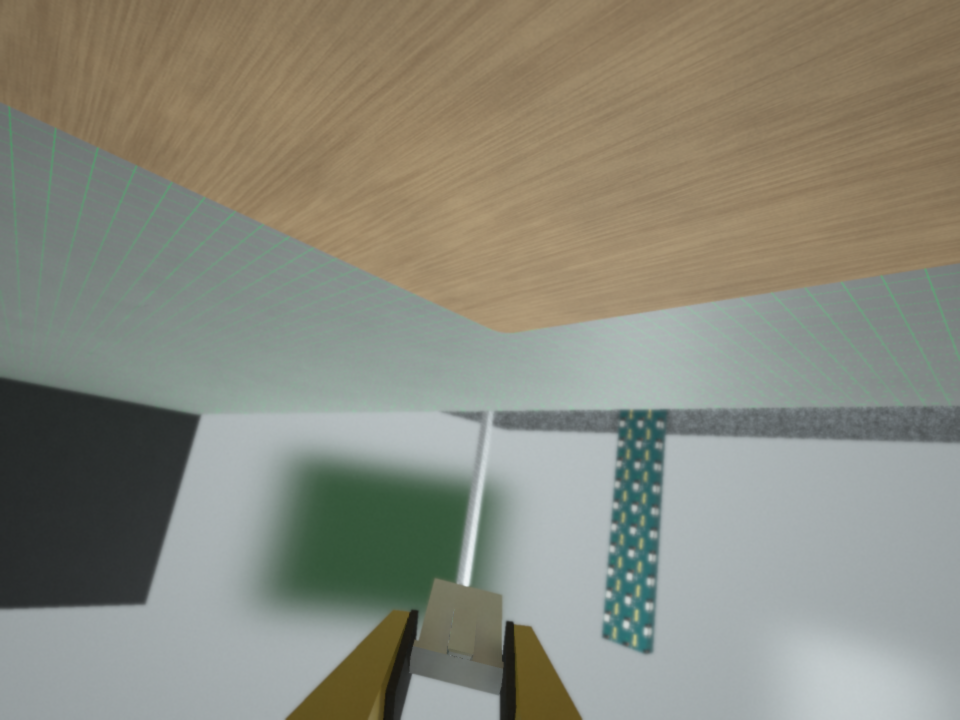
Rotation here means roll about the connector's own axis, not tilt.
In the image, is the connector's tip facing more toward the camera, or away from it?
Away
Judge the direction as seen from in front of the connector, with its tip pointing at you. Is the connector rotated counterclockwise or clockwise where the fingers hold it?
Counterclockwise
